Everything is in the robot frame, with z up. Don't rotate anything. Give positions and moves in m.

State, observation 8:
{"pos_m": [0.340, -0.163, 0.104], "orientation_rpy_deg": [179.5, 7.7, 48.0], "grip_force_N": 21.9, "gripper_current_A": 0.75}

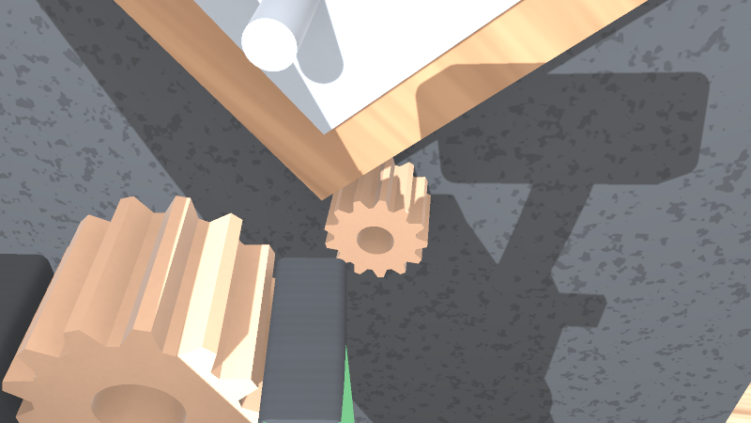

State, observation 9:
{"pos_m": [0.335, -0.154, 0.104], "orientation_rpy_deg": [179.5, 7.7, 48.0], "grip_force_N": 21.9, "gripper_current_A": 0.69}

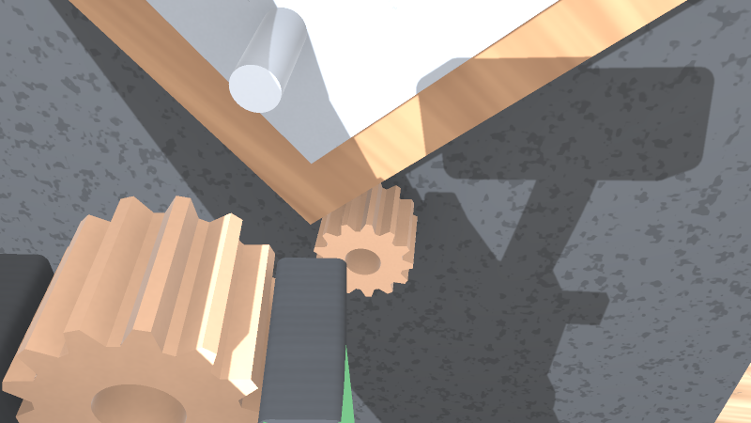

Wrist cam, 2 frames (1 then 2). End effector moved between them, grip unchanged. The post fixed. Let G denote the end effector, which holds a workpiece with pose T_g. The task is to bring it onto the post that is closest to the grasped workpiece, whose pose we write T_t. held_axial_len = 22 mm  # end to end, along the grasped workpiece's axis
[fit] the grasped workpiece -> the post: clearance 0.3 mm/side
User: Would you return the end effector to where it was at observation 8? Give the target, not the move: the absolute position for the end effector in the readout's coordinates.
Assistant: [0.340, -0.163, 0.104]
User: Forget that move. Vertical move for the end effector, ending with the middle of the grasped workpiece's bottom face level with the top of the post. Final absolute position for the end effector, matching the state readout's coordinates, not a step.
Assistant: [0.335, -0.154, 0.057]
